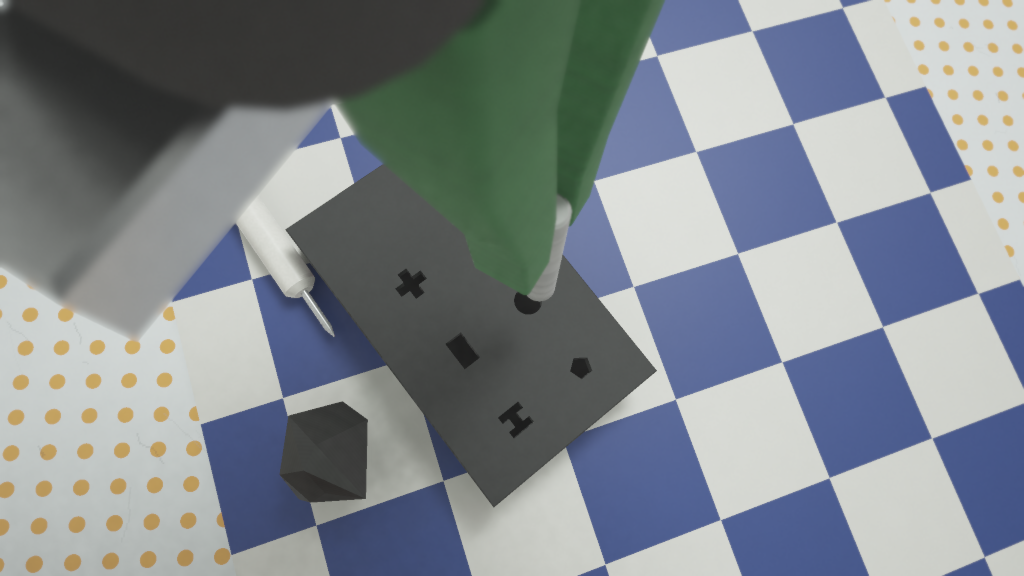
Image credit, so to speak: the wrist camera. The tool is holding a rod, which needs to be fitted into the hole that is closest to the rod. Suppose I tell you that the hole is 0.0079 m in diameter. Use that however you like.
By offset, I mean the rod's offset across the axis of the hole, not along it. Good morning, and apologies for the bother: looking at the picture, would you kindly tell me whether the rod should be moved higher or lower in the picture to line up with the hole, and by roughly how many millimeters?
Higher, by 2 mm
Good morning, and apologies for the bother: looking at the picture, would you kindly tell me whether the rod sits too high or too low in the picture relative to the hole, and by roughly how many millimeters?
Too low, by 2 mm
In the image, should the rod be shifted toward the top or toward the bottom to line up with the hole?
Toward the top
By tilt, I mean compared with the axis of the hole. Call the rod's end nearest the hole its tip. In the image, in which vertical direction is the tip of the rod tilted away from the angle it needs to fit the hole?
Down
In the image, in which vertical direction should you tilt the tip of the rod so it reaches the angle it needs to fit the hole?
Up
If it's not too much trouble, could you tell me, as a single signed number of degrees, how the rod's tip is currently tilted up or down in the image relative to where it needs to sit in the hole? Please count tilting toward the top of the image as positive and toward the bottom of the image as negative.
-7°
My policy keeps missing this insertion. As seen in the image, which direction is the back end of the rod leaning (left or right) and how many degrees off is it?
Left, 4 degrees
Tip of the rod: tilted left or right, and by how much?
Right by 4°
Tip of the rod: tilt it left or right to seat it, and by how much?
Left by 4°
